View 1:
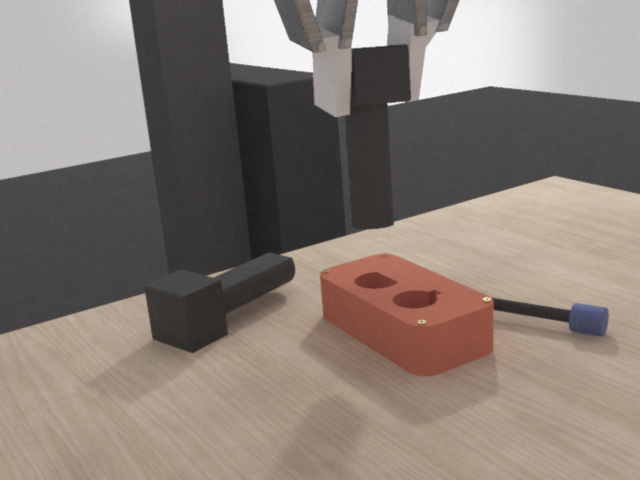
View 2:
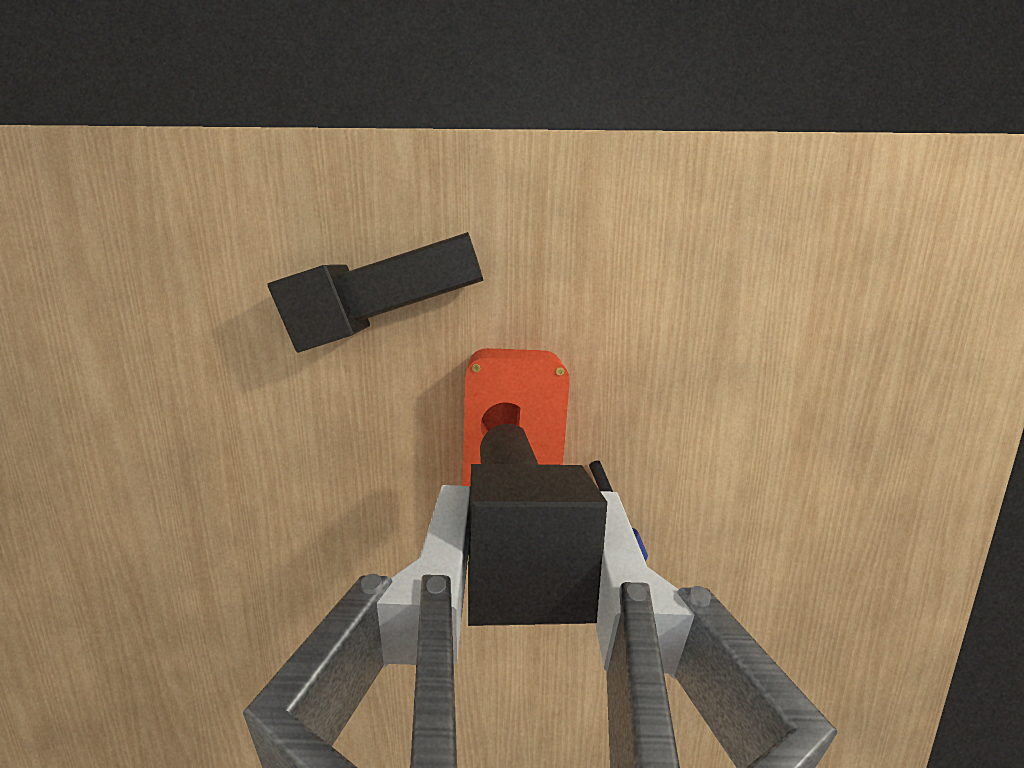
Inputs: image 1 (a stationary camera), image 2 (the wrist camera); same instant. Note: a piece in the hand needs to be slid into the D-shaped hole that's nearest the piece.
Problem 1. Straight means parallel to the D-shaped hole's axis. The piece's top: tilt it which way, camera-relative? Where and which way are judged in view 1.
Toward the camera.
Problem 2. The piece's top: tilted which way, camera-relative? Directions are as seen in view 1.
Away from the camera.
